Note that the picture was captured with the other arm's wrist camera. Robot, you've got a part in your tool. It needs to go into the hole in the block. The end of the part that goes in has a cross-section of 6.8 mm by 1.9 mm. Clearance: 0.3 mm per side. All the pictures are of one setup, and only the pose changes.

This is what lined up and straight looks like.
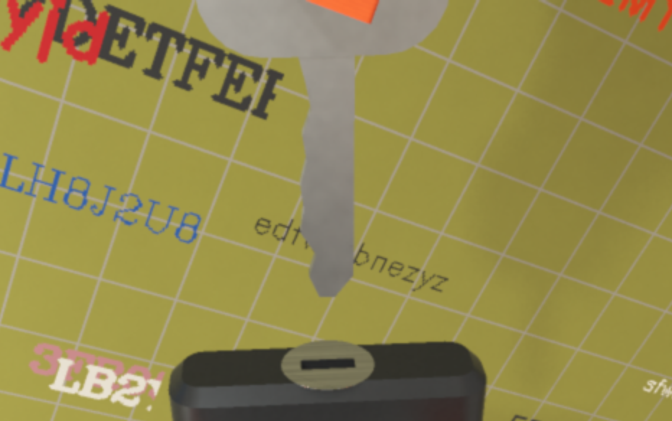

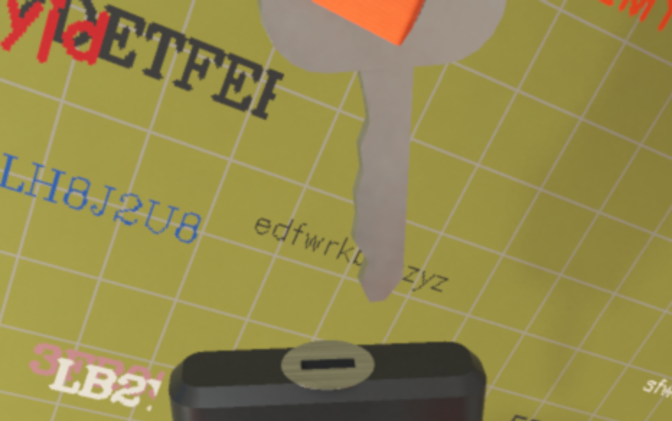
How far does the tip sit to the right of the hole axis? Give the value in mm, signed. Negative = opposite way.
6.4
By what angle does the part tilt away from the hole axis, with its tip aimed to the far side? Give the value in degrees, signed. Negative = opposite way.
2
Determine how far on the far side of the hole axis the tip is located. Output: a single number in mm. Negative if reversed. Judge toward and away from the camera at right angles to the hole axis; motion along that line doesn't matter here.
1.5
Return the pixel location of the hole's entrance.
(327, 364)
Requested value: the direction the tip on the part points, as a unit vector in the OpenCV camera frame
[0.00, 0.79, 0.62]

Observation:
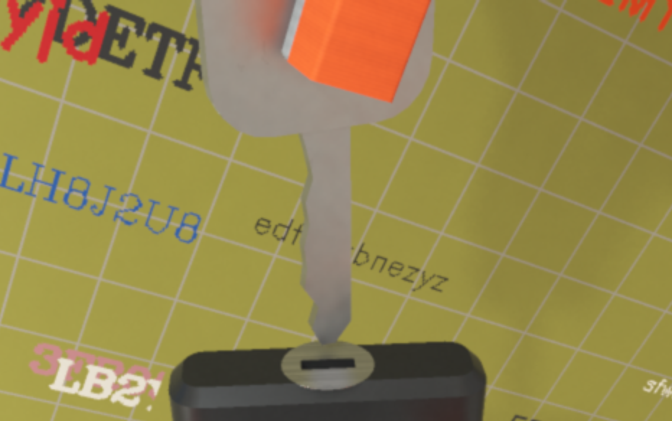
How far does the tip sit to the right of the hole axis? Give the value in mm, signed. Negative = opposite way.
-0.2
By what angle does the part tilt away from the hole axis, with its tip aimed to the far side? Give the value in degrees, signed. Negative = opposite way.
0
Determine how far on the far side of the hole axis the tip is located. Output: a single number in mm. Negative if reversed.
3.8
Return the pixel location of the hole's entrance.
(327, 364)
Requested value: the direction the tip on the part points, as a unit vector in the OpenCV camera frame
[0.01, 0.80, 0.60]

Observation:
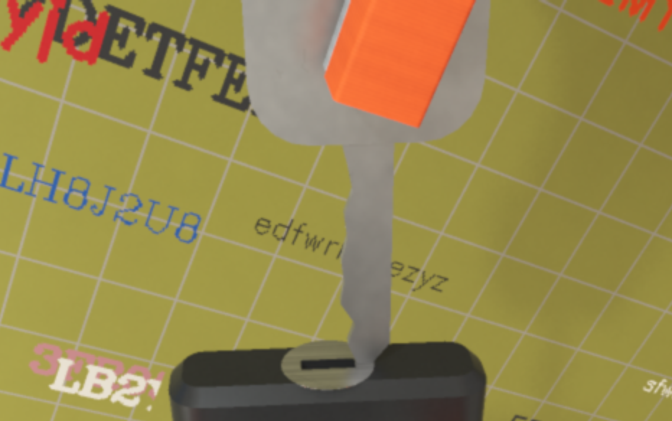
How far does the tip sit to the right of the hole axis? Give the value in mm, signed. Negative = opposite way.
5.0
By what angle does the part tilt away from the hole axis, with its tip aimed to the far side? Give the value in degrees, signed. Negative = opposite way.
-3
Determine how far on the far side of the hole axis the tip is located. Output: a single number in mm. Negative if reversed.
0.8
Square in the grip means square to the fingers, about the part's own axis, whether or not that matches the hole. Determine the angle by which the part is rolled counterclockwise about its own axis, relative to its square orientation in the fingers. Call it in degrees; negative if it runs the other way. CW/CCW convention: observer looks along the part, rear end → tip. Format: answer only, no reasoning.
-4
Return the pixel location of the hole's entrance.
(327, 364)
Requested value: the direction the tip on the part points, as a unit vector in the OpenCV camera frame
[0.01, 0.84, 0.55]

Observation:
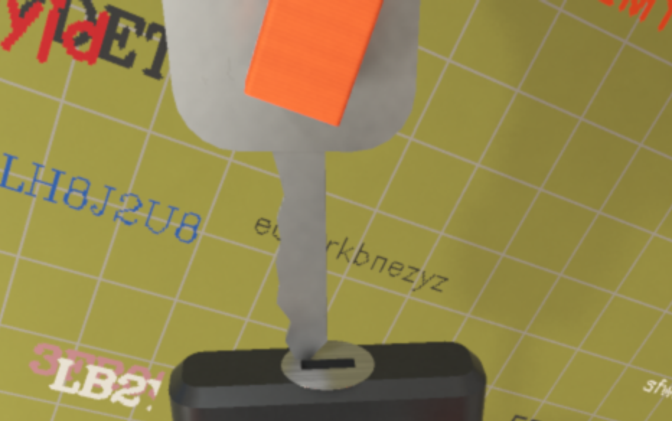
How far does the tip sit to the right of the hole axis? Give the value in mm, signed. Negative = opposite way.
-3.4
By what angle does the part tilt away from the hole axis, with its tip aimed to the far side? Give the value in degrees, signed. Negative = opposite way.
3
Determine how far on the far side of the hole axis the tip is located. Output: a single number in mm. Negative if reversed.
2.1
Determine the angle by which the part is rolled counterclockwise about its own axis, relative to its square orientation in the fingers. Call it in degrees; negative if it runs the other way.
-5
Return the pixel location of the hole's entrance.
(327, 364)
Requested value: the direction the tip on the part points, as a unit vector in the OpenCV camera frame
[0.00, 0.77, 0.64]

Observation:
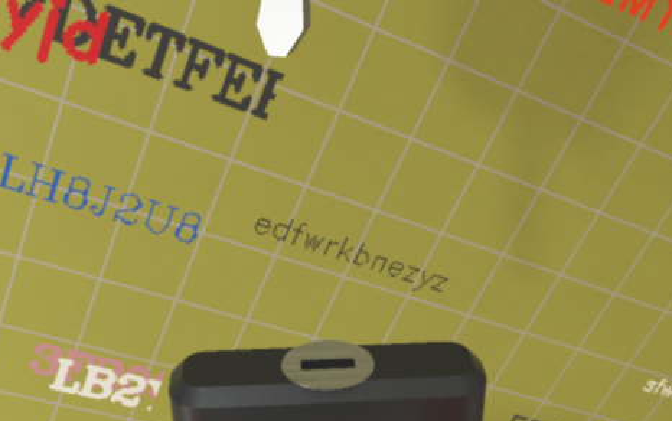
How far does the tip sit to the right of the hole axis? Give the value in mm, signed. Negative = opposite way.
-4.8
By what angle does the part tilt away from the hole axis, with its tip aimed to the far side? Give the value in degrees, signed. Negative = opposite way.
-2
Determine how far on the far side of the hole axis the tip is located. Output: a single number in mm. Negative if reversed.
-0.2
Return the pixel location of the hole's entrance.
(327, 364)
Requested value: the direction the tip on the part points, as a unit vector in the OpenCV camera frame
[0.02, 0.83, 0.56]

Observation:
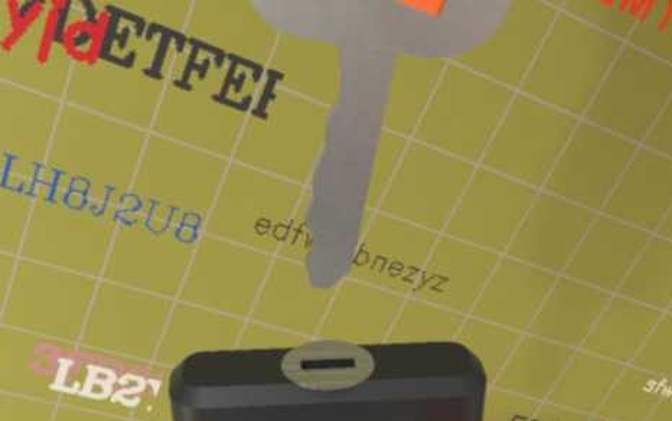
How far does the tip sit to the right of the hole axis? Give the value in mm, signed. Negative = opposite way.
-0.9
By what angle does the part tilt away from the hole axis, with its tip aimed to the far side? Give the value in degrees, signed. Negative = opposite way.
6
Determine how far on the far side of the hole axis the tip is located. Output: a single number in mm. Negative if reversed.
-3.6
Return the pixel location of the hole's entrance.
(327, 364)
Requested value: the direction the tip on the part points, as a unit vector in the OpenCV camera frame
[-0.17, 0.73, 0.66]

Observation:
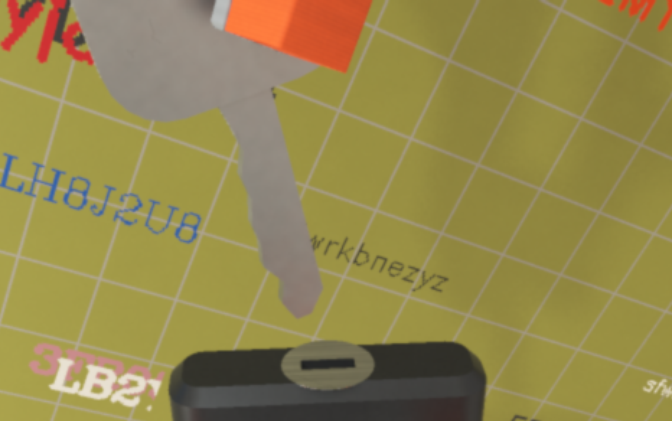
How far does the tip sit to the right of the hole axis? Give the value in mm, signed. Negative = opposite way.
-3.3
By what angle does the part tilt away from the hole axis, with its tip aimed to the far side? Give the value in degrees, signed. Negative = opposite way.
6
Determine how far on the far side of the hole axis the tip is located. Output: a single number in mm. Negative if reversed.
-0.4
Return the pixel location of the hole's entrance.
(327, 364)
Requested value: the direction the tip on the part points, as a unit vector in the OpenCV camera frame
[0.21, 0.72, 0.66]
